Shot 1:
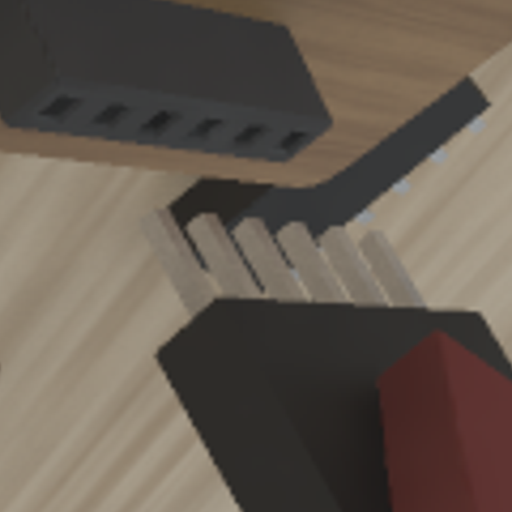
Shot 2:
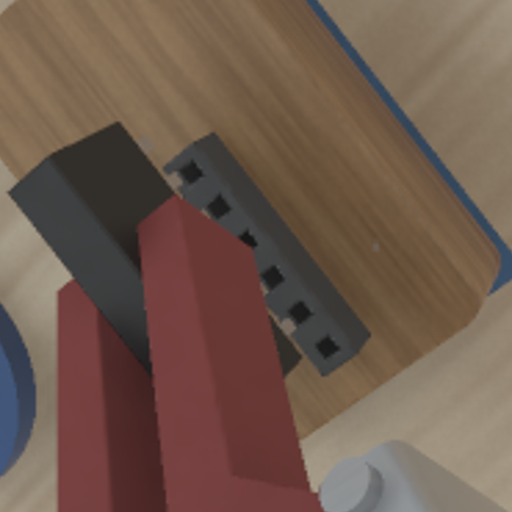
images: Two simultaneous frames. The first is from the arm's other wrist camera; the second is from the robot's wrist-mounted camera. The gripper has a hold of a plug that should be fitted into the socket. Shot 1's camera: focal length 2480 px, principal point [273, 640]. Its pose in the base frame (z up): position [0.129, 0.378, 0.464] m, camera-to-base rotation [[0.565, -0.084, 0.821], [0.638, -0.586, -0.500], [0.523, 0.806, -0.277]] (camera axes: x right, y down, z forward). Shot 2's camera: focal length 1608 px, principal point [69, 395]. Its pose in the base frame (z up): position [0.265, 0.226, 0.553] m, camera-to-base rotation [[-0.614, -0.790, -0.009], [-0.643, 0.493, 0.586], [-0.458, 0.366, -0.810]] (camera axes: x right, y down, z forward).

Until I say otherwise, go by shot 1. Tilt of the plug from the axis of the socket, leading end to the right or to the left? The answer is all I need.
left

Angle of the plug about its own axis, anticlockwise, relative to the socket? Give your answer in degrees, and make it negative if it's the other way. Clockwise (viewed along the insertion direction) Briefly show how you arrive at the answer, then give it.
Across its leading end, its midline runs from [260, 234] to [275, 220]
Matched to the socket, that would run from [260, 234] to [275, 220]
So it's rolled about 0°
Answer: 0

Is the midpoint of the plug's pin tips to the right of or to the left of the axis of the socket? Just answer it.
right

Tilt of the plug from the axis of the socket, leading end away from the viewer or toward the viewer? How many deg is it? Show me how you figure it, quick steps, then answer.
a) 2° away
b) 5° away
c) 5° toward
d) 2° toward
If it were straight, the plug would be seen about 70° from end-on
It's seen about 68° from end-on
Its back end leans 70 - 68 = 2° toward the viewer, so its leading end points away from the viewer
Answer: a

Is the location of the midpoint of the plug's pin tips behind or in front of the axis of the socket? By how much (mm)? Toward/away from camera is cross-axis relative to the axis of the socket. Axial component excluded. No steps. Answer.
4.6 mm behind
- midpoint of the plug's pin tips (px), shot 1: [268, 227]
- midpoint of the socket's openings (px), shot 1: [182, 127]
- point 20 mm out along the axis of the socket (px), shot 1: [309, 392]
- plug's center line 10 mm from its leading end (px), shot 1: [338, 350]
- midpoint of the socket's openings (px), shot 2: [258, 260]
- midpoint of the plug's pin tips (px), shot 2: [216, 235]
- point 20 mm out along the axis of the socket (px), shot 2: [211, 300]
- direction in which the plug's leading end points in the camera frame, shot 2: [0.40, -0.33, 0.85]
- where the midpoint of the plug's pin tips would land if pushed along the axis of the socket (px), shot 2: [233, 223]
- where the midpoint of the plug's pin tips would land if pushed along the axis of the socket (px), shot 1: [224, 136]

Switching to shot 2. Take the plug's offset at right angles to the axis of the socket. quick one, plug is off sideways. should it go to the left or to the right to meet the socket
to the right

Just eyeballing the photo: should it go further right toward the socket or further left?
It should go further right.
